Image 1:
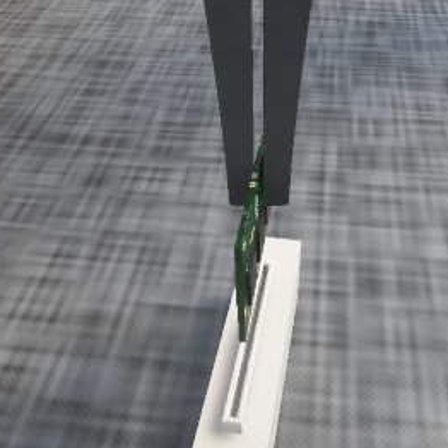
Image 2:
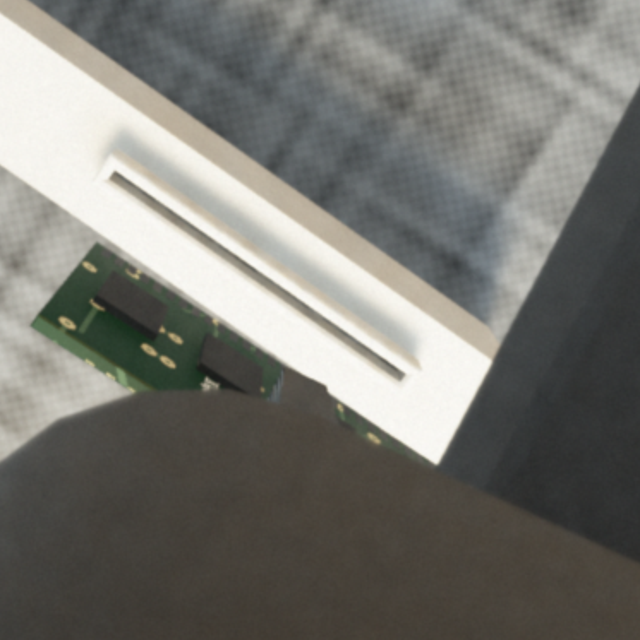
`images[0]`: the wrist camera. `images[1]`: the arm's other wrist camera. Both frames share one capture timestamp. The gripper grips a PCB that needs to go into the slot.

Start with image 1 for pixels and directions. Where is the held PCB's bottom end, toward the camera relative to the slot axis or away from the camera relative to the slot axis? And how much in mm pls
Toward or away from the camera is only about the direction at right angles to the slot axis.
away, 4.2 mm

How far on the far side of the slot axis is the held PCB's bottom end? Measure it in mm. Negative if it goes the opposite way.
4.2

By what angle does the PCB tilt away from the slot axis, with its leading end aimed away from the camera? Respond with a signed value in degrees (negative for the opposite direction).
0

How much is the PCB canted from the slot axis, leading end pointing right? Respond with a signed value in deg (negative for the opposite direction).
0

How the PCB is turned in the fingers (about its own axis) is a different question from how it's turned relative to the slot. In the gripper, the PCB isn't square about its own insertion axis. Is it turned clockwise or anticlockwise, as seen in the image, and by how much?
clockwise, 8°

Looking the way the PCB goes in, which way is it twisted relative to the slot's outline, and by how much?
Counterclockwise, 2°

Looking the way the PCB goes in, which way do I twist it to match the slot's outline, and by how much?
Clockwise, 2°
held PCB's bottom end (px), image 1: (259, 257)
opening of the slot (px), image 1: (251, 331)
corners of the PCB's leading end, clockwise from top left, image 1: (269, 193), (274, 193), (246, 340), (239, 339)
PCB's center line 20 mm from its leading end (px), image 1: (258, 203)
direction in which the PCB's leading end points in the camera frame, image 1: [0.01, 0.69, 0.72]
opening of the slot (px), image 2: (259, 278)
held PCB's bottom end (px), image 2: (275, 364)
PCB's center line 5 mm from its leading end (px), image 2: (274, 377)
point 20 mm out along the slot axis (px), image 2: (256, 314)
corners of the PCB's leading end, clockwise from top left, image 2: (102, 244), (449, 471), (442, 480), (95, 254)
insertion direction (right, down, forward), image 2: [0.00, -0.14, 0.99]
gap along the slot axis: 28.8 mm
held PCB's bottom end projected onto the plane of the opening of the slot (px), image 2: (275, 303)
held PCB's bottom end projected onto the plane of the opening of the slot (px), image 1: (259, 320)

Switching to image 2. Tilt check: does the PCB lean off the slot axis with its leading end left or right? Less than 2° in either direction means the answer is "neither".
neither
